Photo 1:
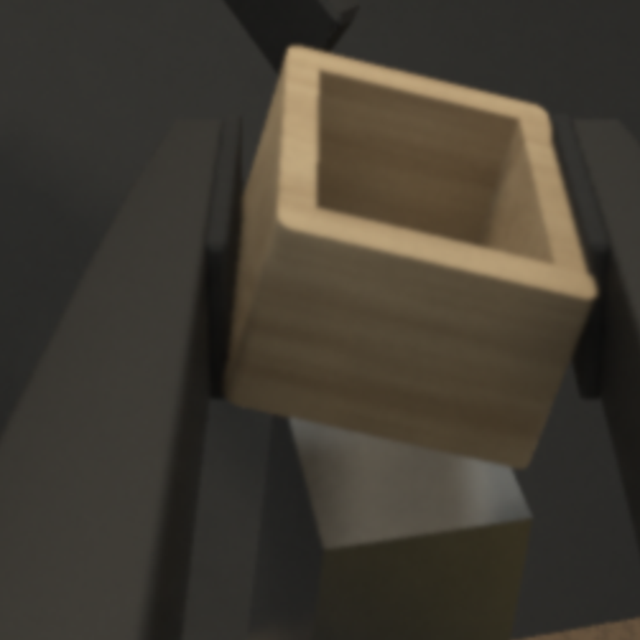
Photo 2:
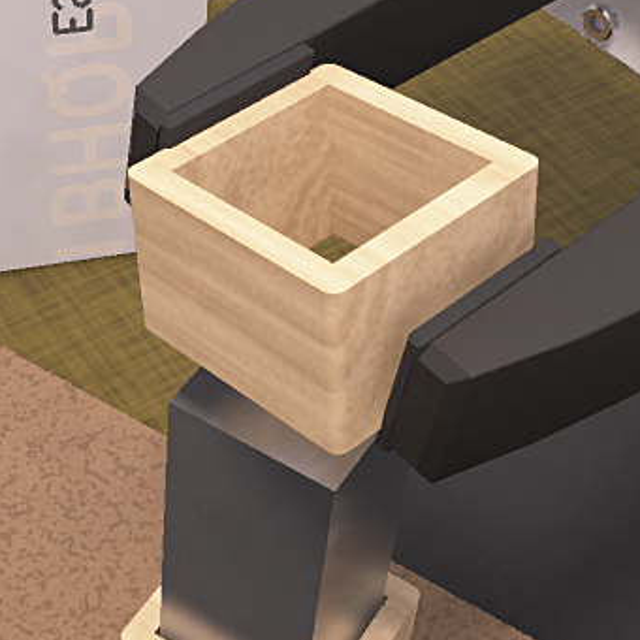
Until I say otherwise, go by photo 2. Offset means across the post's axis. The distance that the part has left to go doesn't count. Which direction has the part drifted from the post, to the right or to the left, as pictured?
It has drifted to the right.

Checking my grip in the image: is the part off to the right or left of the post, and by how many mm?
Right, 2.7 mm

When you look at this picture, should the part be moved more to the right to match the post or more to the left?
left

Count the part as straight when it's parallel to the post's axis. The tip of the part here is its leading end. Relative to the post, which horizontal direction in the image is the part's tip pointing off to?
Right

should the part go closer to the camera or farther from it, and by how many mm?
farther from the camera, 3.0 mm

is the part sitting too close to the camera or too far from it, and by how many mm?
too close to the camera, 3.0 mm

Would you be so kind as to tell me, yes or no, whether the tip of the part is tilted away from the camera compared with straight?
No

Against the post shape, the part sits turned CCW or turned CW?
CW

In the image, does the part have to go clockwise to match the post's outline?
No.
